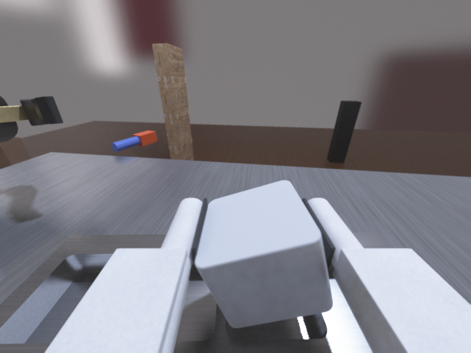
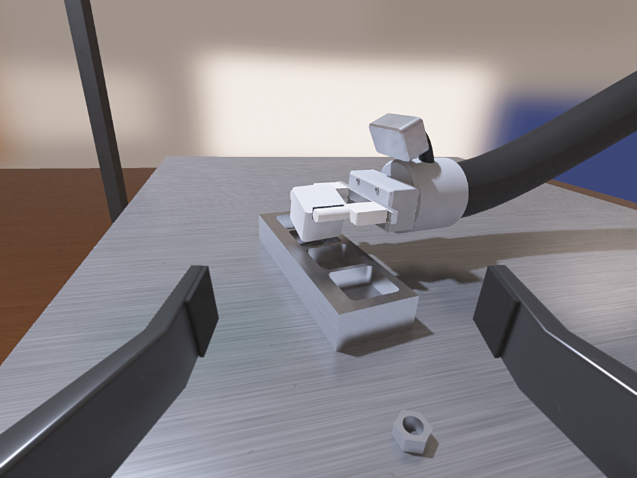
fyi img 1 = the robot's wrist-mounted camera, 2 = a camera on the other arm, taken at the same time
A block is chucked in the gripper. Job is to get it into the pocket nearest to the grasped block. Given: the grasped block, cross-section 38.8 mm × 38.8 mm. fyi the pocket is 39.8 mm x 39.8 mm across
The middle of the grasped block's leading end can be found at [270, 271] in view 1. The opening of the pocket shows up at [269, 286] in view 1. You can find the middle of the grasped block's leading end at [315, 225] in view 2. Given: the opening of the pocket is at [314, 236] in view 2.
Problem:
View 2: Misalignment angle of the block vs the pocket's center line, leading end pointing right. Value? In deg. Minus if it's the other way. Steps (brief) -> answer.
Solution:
Leading end at [315, 225]
30 mm back along its center line: [319, 199]
If it were straight, that would be at [316, 194]
The difference has a component of 2.8 px right
At about 1.13 px/mm, that's 2.8 / 1.13 = 2.5 mm
Its upper end leans asin(2.5 / 30) = 5° that way, so its leading end points left
Answer: -5
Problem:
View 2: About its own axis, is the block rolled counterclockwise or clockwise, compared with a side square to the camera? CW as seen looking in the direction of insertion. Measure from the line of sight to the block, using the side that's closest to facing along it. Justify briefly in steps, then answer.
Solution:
Across its leading end, its midline runs from [295, 228] to [333, 222]
Square to the camera, that would run from [294, 222] to [335, 228]
So it's rolled about 27° counterclockwise
Answer: Counterclockwise
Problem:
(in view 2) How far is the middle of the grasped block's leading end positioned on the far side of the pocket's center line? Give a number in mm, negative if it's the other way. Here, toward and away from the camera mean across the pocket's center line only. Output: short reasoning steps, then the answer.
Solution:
View 2: leading end at [315, 225], pocket at [314, 236]
View 1: leading end at [270, 271], pocket at [269, 286]
Let g be the gap along the axis, d the offset away from view 2's camera, and s the offset to the right in view 2
s ≈ 0.1 mm
In view 2 it looks 9.8 mm out along the axis: 0.92 g + 0.39 d = 9.8
In view 1 it looks -0.2 mm across the axis (right is positive): 0.99 d - 0.12 s = -0.2
Solving: g = 10.7 mm, d = -0.2 mm
Answer: -0.2
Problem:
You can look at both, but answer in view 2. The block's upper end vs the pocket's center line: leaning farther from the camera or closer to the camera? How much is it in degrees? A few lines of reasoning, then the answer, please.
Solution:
If it were straight, the block would be seen about 69° from end-on
It's seen about 51° from end-on
Its upper end leans 69 - 51 = 18° closer to the camera, so its leading end points farther from the camera
Answer: 18 degrees closer
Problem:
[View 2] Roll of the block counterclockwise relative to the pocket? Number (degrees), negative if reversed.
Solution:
-1
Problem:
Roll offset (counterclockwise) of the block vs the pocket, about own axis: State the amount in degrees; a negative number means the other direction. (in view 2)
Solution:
-1
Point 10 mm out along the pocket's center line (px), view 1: [271, 272]
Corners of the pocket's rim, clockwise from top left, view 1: [227, 252], [297, 251], [331, 338], [225, 340]
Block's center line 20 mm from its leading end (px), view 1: [259, 238]
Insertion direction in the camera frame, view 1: [0.00, 0.89, 0.46]
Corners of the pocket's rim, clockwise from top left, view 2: [287, 230], [324, 226], [343, 241], [302, 247]
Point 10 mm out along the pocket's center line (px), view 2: [315, 226]
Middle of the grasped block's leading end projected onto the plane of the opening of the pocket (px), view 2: [314, 236]
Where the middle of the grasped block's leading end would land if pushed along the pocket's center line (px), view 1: [268, 286]
